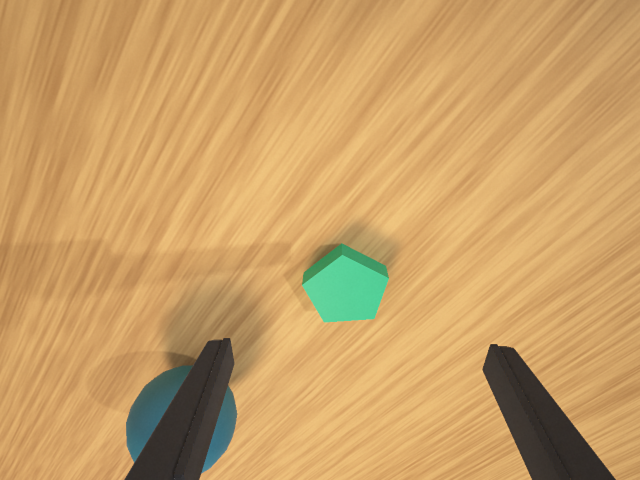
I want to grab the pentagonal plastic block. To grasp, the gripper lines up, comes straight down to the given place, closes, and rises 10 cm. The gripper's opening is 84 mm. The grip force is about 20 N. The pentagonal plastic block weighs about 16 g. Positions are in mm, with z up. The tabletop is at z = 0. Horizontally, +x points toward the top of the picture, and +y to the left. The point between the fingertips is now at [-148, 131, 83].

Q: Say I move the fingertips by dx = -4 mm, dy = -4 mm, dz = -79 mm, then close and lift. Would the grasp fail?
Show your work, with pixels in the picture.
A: Open fingertips: [276, 245] and [435, 247]
Their height above the table: 4 mm
Way in: clear.
The fingers overlap it by 8 mm from their tips.
They only catch its edge, so the first finger pushes it aside.
Answer: Yes.
